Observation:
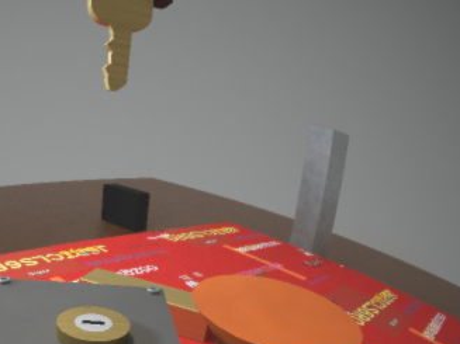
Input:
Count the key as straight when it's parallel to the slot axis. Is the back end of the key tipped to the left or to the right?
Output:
right

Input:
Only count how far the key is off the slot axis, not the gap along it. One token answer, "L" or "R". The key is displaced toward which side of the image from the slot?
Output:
R

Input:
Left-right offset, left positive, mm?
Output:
-1 mm

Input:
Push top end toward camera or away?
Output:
toward

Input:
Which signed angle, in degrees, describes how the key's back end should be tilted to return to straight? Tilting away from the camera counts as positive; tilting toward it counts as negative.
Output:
-6°
